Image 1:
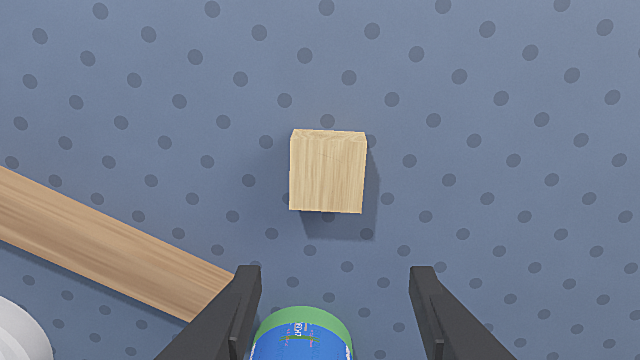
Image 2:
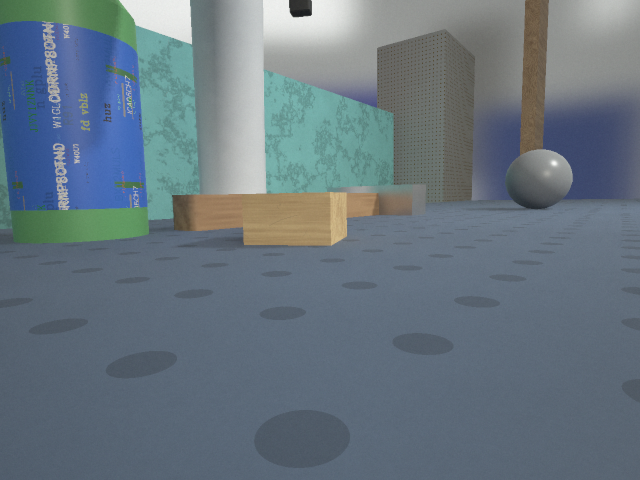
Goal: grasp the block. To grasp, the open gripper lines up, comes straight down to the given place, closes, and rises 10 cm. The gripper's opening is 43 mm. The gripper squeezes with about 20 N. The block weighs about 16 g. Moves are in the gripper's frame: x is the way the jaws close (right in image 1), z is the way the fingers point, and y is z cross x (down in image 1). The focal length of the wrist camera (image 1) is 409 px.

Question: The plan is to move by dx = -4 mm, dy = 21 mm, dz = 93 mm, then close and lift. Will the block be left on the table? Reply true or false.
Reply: true

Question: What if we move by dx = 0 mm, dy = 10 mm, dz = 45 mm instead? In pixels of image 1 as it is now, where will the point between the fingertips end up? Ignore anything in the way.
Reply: (334, 236)

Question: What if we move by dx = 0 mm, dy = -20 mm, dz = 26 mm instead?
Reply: (335, 182)
